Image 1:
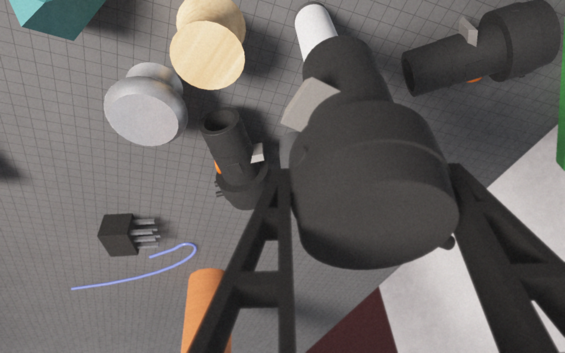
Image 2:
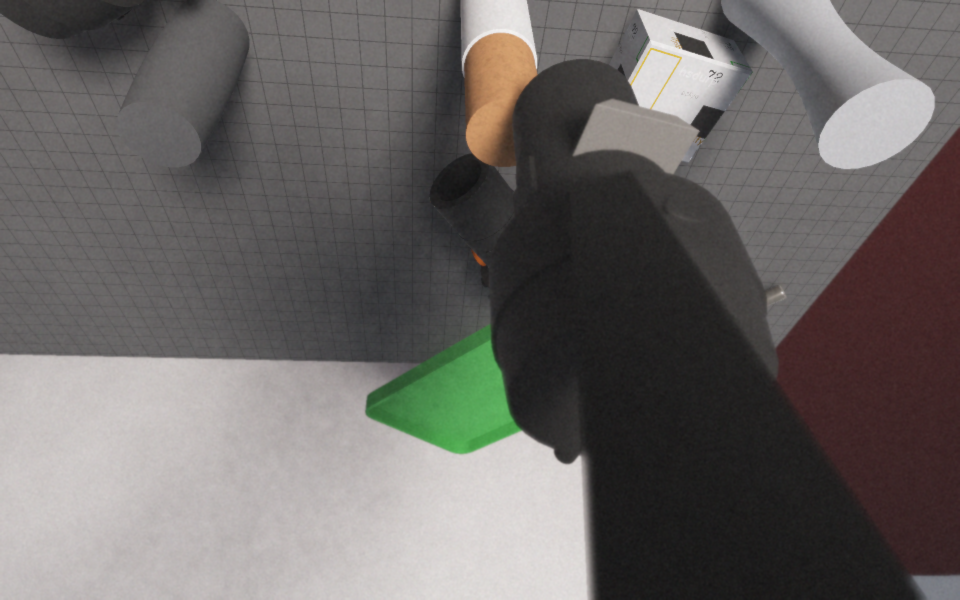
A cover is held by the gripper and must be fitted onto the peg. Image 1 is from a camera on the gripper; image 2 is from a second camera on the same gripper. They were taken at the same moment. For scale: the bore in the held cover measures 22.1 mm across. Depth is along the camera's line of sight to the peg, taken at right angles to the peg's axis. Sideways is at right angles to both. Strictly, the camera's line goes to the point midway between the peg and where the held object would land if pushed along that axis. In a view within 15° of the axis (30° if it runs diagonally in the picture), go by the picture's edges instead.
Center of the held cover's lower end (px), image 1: [338, 70]
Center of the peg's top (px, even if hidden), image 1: [338, 100]
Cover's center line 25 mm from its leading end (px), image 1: [347, 106]
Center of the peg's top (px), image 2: [506, 134]
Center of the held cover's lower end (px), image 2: [573, 119]
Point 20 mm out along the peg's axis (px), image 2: [511, 186]
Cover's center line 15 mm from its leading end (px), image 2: [582, 153]
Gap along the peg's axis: 3 mm
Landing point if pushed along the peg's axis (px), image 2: [572, 110]
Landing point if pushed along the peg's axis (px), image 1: [336, 66]
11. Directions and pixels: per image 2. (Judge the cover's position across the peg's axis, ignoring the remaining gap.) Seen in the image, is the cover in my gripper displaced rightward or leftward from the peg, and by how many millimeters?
Rightward, 17 mm
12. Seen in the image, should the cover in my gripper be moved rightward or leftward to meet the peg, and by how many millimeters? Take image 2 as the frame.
Leftward, 17 mm
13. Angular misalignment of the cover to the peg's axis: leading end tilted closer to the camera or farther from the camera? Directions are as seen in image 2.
Farther
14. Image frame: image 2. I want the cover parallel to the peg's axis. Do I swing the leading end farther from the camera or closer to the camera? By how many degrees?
4° closer
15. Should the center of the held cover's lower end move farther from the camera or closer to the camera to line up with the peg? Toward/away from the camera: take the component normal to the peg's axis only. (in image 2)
Farther
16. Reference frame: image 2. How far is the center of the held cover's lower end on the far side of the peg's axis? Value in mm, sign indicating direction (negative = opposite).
-3
